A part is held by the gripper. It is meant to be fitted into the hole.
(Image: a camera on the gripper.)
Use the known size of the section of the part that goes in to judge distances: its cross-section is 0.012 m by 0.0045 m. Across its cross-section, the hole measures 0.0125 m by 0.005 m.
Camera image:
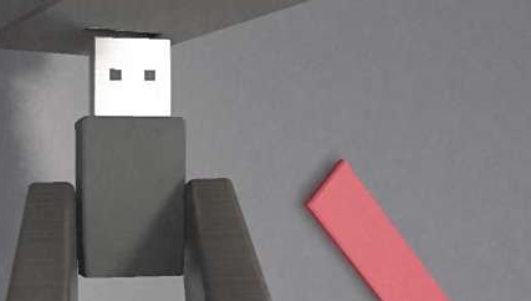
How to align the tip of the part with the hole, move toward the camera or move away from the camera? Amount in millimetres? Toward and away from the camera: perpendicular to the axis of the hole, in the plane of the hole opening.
1 mm toward
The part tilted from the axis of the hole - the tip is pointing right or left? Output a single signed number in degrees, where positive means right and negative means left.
0
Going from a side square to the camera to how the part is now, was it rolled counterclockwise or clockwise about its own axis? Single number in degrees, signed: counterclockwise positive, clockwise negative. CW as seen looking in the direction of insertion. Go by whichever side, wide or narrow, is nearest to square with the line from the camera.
-13
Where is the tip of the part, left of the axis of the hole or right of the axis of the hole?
right
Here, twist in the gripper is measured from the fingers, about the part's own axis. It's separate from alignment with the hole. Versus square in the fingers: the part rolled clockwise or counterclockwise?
clockwise
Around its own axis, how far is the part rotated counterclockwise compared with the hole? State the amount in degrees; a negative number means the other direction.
15
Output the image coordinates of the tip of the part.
x=129, y=40
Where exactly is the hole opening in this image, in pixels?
x=119, y=33
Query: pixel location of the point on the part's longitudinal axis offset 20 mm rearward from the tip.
x=129, y=170
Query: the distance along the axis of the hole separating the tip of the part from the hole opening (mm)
1
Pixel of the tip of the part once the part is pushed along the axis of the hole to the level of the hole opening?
x=129, y=34
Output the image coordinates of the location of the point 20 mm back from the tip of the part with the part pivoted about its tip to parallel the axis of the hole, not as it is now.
x=129, y=170
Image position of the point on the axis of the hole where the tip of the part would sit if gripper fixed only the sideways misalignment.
x=119, y=39
